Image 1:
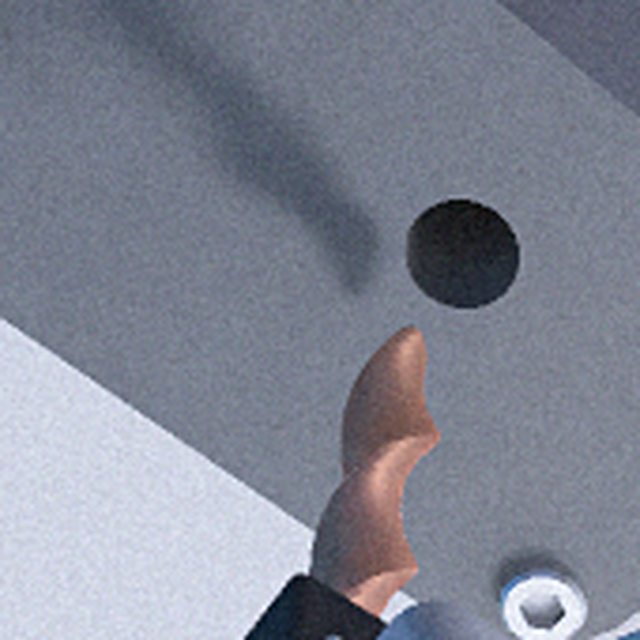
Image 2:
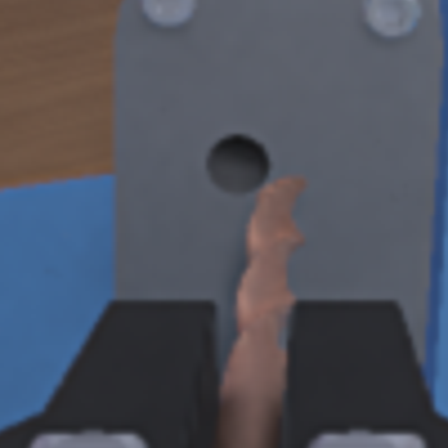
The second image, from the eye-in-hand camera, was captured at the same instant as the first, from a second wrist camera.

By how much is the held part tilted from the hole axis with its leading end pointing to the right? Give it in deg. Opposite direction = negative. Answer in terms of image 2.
-1.3
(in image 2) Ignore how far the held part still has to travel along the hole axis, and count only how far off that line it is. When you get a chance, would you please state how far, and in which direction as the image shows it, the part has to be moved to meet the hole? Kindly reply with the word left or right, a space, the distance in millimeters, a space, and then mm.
left 5 mm
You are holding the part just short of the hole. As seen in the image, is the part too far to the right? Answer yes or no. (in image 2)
Yes
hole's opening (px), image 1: x=462, y=255
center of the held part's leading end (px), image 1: x=403, y=368
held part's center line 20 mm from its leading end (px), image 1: x=366, y=552
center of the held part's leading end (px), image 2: x=281, y=190
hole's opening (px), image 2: x=238, y=164
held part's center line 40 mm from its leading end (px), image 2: x=257, y=393
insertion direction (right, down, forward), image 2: [0.02, -0.27, 0.96]
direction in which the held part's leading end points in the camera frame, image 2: [0.00, -0.27, 0.96]
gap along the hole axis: 7 mm
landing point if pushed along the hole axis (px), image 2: x=286, y=166
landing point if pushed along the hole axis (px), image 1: x=413, y=318
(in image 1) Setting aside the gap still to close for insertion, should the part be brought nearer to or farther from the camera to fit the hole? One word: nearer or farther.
nearer
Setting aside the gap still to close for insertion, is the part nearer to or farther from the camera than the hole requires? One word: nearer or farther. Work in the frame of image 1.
farther
